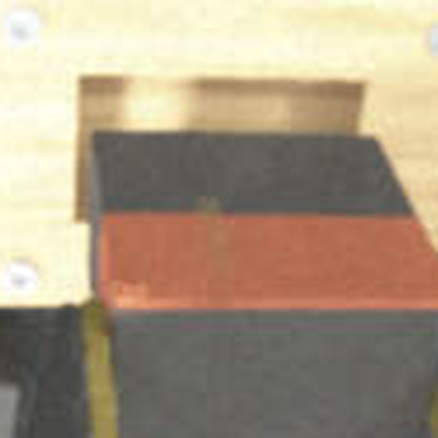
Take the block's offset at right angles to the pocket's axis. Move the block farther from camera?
No
